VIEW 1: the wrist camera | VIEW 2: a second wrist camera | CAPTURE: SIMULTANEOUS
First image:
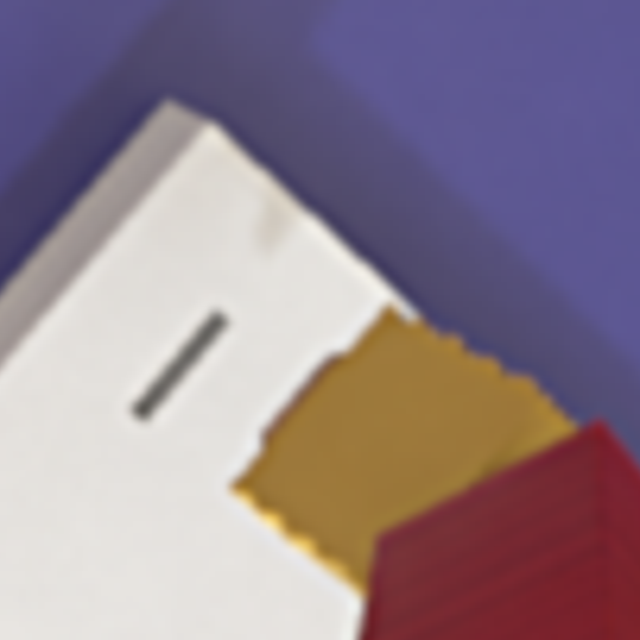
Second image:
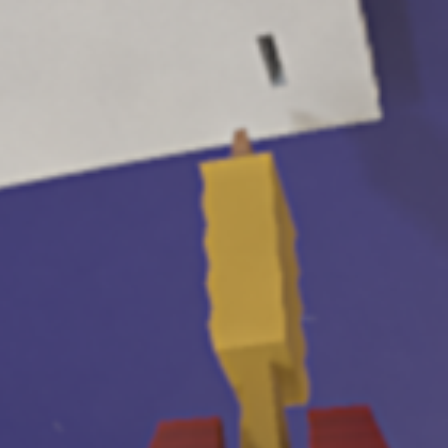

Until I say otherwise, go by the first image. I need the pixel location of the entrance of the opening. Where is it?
(180, 366)

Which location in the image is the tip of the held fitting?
(299, 397)

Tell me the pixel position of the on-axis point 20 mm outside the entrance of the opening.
(289, 443)

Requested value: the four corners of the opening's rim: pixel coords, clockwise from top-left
(215, 306), (232, 322), (145, 425), (127, 410)

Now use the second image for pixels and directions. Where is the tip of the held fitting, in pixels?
(246, 146)

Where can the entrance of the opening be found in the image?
(272, 61)

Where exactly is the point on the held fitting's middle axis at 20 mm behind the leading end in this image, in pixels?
(257, 297)

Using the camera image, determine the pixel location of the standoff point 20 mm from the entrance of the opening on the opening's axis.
(286, 203)

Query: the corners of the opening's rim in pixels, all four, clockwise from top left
(255, 36), (272, 33), (288, 85), (272, 88)

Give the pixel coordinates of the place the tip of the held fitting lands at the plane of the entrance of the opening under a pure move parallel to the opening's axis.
(240, 85)

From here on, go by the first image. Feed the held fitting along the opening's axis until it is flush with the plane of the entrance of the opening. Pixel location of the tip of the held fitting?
(250, 364)

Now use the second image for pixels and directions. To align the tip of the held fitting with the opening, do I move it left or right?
right

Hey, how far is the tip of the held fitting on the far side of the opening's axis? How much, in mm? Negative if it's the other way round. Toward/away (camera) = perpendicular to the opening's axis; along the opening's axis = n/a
4.1

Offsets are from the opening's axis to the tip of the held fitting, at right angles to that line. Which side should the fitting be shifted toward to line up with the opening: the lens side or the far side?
the lens side

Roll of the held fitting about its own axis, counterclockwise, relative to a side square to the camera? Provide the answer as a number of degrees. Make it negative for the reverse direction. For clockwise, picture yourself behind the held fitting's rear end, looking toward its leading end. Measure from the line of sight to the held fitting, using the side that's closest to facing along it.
8.2

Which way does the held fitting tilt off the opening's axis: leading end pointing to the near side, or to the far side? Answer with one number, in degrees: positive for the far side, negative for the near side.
-0.5

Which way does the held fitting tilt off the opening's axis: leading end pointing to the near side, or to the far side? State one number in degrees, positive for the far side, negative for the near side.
-0.5
